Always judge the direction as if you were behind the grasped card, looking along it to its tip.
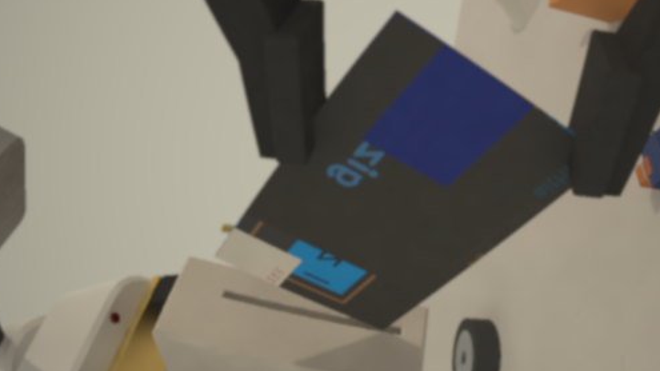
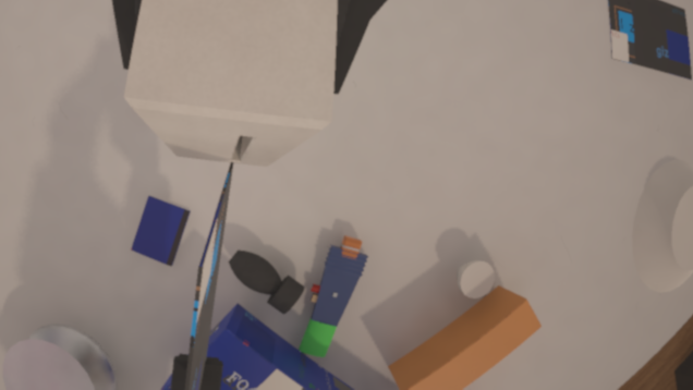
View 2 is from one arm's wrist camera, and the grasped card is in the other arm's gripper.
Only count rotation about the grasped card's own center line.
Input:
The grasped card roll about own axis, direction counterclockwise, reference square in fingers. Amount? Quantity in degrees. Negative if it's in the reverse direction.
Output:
5
